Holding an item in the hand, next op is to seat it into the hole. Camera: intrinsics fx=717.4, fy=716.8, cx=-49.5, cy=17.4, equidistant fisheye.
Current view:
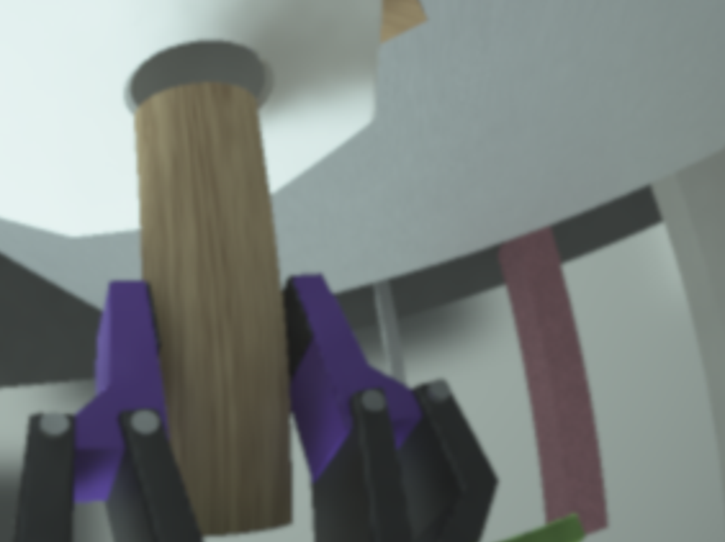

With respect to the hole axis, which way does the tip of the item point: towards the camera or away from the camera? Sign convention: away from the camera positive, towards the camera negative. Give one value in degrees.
-8.1
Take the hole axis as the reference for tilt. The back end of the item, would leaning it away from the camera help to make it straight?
No
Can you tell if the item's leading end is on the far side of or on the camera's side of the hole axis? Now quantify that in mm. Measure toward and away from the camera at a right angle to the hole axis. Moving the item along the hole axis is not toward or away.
4.7 mm to the far side
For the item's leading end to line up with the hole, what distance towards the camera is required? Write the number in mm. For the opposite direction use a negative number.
4.7
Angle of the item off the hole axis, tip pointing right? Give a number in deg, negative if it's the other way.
-0.3
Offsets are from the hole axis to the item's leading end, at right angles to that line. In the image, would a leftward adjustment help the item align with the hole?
No
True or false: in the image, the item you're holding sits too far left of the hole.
True
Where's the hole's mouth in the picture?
(199, 91)
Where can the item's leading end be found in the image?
(195, 114)
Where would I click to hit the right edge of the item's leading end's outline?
(257, 105)
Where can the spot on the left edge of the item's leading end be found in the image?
(134, 122)
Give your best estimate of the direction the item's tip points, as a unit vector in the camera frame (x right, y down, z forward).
[0.07, -0.81, 0.58]
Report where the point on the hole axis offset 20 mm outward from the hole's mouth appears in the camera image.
(207, 161)
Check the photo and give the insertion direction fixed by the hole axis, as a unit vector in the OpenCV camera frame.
[0.12, -0.73, 0.68]
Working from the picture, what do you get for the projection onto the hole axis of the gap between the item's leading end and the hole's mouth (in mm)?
3.4
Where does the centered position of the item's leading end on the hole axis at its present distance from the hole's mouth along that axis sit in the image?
(200, 102)
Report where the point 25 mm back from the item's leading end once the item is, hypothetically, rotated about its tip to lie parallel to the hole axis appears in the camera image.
(204, 205)
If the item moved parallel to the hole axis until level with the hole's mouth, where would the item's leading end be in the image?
(194, 103)
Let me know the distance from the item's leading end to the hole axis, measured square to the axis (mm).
4.9
